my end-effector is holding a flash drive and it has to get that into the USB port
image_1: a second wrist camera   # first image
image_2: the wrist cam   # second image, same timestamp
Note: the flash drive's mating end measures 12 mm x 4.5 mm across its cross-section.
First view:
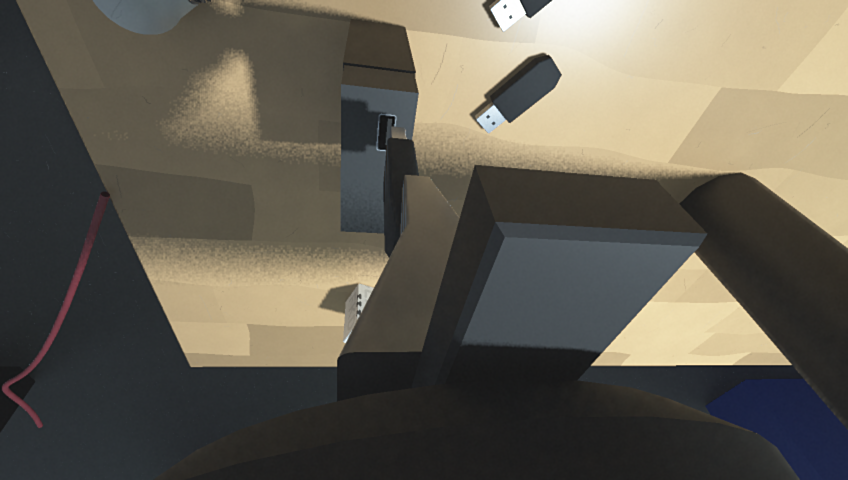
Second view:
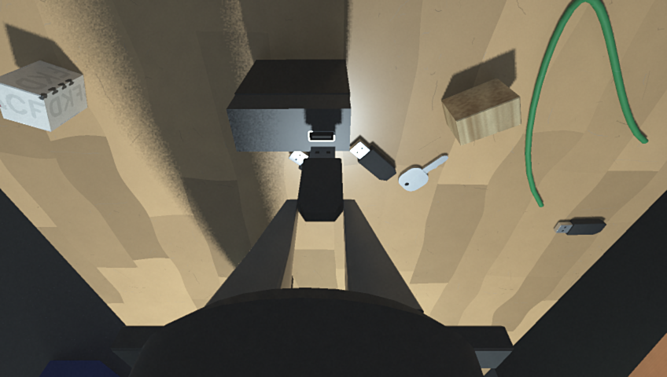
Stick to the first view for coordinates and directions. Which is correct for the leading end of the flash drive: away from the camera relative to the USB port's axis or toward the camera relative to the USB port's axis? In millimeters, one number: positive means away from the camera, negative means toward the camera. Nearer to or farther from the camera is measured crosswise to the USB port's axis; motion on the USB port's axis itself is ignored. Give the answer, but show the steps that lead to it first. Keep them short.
The first view: tip at (395, 144), USB port at (386, 133)
The second view: tip at (323, 150), USB port at (321, 136)
Let g be the gap along the axis, d the offset away from the first view's camera, and s the offset to the right in the first view
s ≈ 2.9 mm
In the first view it looks 3.4 mm out along the axis: 0.45 g + 0.89 d - 0.02 s = 3.4
In the second view it looks 1.1 mm across the axis (right is positive): -0.98 d + 0.22 s = 1.1
Solving: g = 8.6 mm, d = -0.5 mm
=> -0.5
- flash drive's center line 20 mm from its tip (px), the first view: (398, 180)
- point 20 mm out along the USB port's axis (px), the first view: (387, 165)
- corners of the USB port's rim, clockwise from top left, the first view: (379, 114), (395, 116), (391, 150), (377, 149)
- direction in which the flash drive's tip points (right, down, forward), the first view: [-0.10, -0.69, 0.72]
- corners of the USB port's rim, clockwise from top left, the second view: (308, 131), (333, 131), (333, 140), (309, 140)
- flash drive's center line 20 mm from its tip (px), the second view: (322, 174)
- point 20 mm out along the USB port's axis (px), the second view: (320, 158)
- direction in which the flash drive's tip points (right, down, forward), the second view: [0.00, -0.64, 0.77]
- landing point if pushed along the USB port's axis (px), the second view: (323, 141)
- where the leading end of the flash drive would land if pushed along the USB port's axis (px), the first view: (394, 131)
